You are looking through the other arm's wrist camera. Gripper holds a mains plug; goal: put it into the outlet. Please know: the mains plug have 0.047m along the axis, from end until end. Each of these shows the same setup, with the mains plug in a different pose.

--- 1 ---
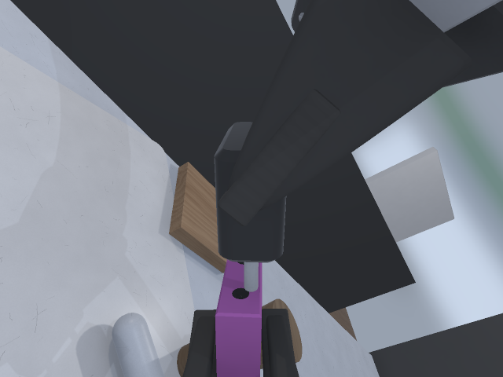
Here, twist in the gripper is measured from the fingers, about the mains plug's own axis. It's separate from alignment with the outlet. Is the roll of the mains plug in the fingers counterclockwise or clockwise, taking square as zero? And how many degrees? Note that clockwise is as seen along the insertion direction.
0°

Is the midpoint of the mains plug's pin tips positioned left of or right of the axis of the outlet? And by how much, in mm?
Right, 3.2 mm

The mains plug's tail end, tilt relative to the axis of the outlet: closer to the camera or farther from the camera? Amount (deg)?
Closer, 5°

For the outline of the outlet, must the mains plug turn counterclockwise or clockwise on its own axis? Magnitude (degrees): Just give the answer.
0°

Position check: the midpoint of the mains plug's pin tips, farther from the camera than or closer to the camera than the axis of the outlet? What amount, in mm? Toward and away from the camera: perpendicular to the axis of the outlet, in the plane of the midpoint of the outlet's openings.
Farther, 2.3 mm
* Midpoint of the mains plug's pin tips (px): [252, 269]
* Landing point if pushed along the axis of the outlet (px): [252, 271]

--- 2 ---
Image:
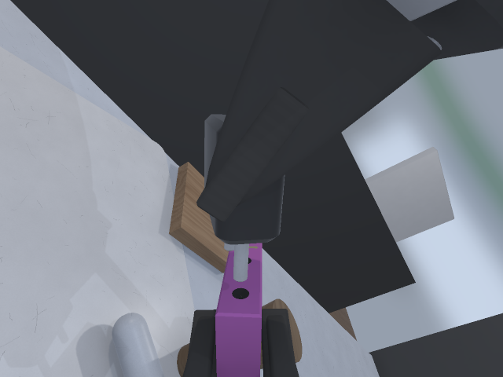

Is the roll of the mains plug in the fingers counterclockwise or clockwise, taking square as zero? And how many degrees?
Counterclockwise, 15°

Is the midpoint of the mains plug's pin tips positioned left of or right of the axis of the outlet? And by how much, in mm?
Left, 2.7 mm

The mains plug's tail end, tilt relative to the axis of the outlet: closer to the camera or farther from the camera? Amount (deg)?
Farther, 1°

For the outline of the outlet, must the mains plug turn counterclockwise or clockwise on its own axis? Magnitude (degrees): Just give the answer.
Clockwise, 15°

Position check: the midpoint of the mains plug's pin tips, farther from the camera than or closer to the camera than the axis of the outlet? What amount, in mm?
Farther, 0.5 mm
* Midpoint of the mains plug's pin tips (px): [234, 262]
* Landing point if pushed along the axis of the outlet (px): [234, 274]

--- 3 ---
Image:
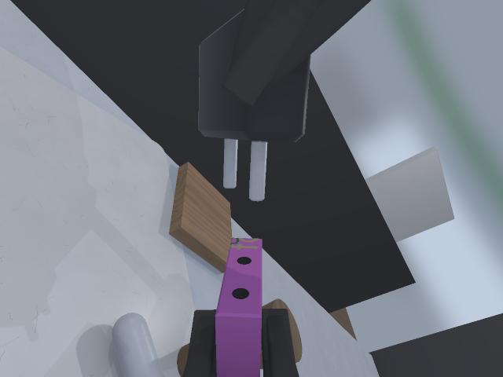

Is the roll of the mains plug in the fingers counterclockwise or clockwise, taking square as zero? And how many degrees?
Counterclockwise, 23°

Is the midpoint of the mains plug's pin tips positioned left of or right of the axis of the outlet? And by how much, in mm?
Left, 0.4 mm

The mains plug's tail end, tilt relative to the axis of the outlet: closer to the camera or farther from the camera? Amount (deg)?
Farther, 7°

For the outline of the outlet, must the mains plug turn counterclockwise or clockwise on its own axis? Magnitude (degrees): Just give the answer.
Clockwise, 30°

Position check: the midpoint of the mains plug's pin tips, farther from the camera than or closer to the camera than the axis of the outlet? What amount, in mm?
0.0 mm
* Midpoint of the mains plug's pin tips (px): [241, 193]
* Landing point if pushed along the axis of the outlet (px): [241, 275]
